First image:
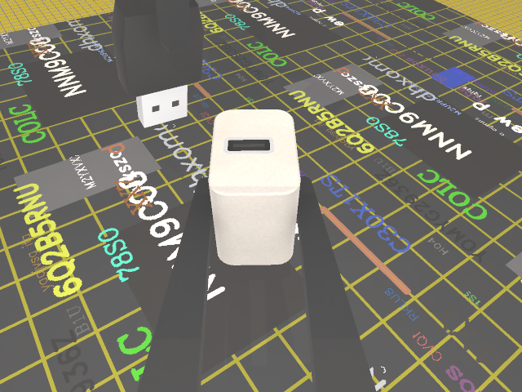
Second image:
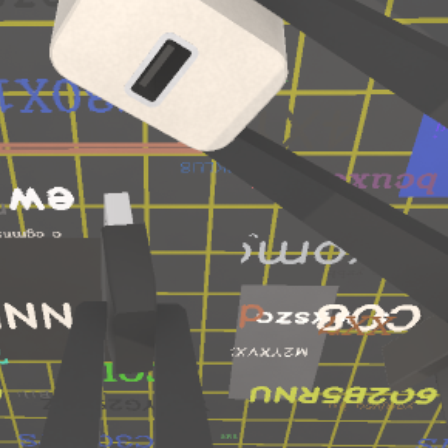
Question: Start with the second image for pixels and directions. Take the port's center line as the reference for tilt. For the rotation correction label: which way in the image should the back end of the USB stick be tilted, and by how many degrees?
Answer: Left, 10°
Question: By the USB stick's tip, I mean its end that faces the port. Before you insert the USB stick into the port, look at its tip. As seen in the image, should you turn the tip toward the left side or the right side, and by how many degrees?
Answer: The right side, 10 degrees
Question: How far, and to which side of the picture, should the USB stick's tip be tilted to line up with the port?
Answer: 10° to the right
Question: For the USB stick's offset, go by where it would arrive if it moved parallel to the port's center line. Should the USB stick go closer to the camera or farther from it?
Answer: Closer
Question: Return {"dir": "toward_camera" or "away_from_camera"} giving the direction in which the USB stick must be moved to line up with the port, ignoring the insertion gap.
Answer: {"dir": "toward_camera"}
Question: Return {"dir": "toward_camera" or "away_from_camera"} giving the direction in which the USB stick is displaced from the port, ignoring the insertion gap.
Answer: {"dir": "away_from_camera"}
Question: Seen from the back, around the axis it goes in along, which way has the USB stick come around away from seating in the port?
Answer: Counterclockwise
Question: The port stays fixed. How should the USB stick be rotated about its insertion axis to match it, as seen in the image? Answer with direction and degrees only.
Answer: clockwise 30 degrees
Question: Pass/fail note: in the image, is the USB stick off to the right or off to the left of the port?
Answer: Off to the left
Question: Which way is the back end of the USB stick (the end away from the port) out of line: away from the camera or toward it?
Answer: Toward it
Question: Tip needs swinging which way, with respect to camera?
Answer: Toward the camera.
